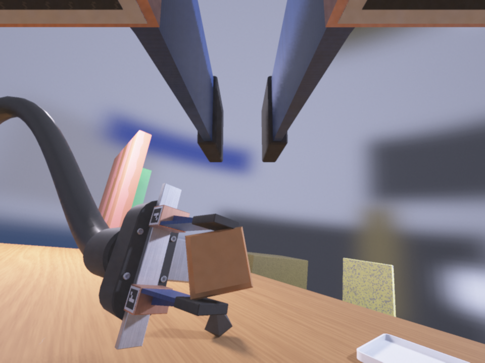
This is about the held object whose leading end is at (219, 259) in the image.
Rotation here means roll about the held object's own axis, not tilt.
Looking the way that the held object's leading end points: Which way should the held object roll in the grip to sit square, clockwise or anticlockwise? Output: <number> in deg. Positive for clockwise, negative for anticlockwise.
-18
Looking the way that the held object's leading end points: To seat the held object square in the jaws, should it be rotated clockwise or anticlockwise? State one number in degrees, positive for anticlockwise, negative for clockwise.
18
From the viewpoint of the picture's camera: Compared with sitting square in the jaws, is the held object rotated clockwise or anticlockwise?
anticlockwise
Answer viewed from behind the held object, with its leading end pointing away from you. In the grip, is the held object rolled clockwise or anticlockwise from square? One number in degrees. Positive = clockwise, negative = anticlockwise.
18
